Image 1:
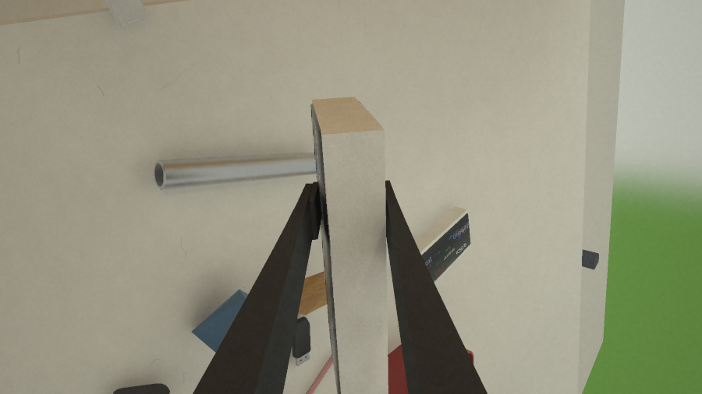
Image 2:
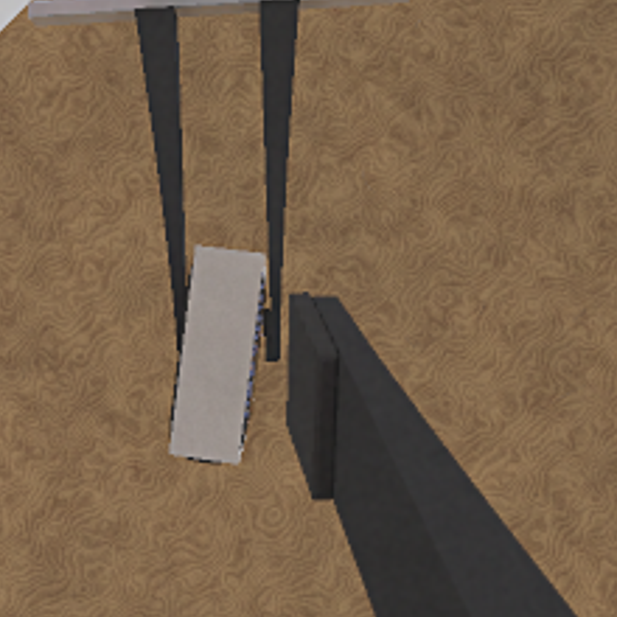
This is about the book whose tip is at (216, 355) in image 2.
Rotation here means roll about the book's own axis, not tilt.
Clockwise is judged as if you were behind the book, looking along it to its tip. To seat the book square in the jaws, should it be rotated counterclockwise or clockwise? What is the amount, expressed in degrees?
Clockwise, 9.2 deg
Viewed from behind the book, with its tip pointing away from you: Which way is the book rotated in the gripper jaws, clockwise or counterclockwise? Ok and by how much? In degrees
Counterclockwise, 9.2 deg
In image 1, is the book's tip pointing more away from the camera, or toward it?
Away
